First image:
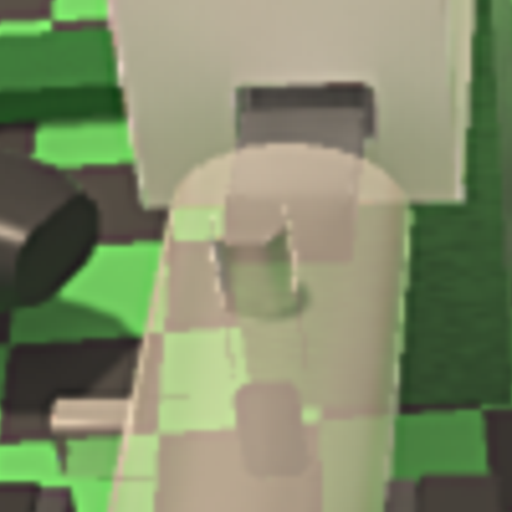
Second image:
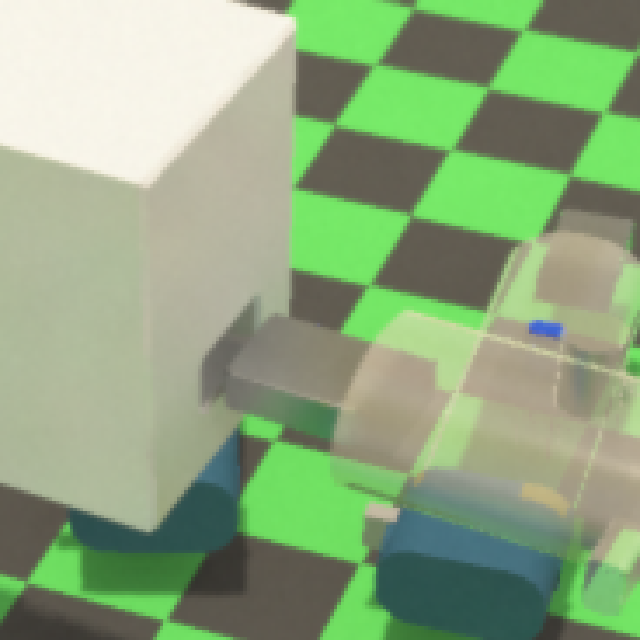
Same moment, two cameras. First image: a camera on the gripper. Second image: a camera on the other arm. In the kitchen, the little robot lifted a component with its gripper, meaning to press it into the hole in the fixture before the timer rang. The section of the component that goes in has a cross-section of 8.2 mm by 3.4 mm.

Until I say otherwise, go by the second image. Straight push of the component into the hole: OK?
Yes. It's lined up and straight, so push it straight in.
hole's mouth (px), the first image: (305, 116)
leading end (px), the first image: (304, 127)
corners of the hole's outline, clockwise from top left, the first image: (234, 89), (370, 86), (375, 141), (242, 144)
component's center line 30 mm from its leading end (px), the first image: (263, 408)
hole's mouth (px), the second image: (230, 354)
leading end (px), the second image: (248, 359)
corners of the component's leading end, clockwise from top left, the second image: (271, 313), (271, 348), (224, 406), (224, 370)
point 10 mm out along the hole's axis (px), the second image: (353, 391)
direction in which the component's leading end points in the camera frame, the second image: [-0.89, -0.35, 0.28]
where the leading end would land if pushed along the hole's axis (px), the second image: (230, 354)
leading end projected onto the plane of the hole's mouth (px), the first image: (305, 116)
